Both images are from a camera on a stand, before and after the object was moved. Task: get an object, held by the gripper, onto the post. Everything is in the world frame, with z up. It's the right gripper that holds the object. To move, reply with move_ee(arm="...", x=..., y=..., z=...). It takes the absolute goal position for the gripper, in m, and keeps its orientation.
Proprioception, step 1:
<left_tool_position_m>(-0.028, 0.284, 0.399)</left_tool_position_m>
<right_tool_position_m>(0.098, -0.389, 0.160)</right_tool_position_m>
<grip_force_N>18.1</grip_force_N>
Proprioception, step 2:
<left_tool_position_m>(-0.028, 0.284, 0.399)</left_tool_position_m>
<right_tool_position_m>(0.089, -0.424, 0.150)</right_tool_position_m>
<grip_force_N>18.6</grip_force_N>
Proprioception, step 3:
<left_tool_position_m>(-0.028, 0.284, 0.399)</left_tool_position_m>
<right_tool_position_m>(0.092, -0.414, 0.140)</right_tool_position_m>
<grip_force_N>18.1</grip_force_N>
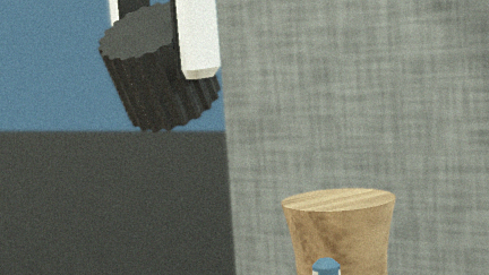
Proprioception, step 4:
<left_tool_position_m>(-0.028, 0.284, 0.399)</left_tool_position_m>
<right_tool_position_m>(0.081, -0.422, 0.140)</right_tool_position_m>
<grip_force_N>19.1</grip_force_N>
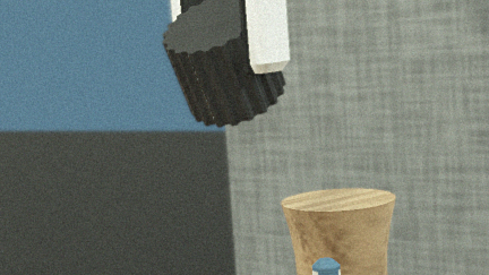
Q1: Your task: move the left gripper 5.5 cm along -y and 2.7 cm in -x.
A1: move_ee(arm="left", x=-0.055, y=0.229, z=0.399)
